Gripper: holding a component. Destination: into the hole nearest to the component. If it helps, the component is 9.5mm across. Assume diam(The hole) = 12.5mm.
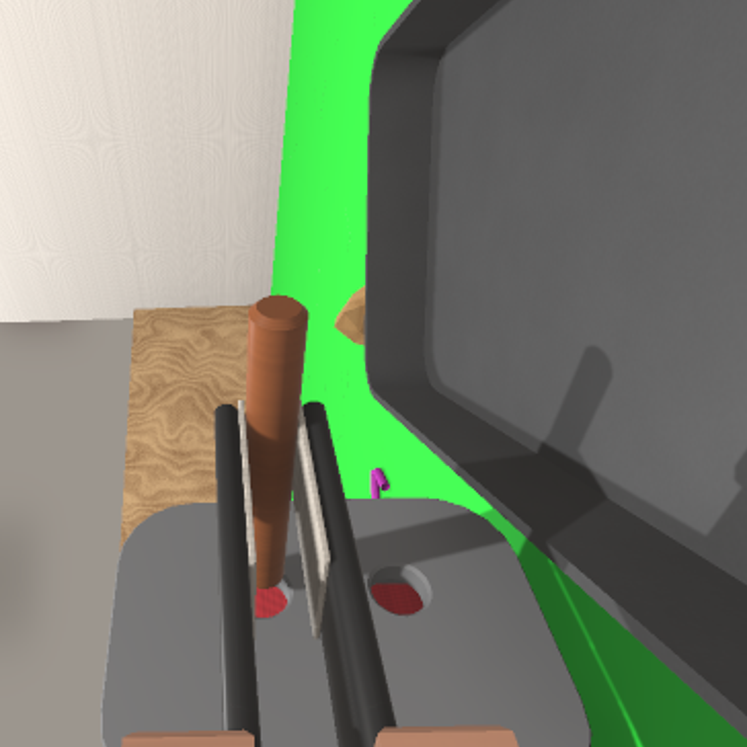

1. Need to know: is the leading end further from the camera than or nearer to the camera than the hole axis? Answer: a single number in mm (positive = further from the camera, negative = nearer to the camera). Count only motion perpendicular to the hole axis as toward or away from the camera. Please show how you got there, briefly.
Leading end at (262, 573), hole at (261, 590)
Gap along the axis ≈ 2.3 mm
Pushed straight in, it lands at (262, 579)
Its miss has a component of 11.1 px further from the camera
Scale that way ≈ 3.83 px/mm
Offset = 11.1 / 3.83 = 2.9 mm
Final answer: 2.9
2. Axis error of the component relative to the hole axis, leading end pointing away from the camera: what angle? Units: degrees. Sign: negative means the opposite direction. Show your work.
If it were straight, the component would be seen about 34° from end-on
It's seen about 34° from end-on
Its rear end leans 34 - 34 = 0°
Final answer: 0
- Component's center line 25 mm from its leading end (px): (266, 501)
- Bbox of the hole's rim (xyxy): [234, 567, 289, 615]
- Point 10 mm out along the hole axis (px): (262, 564)
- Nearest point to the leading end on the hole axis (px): (262, 584)
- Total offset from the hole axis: 2.9 mm
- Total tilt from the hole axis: 1°
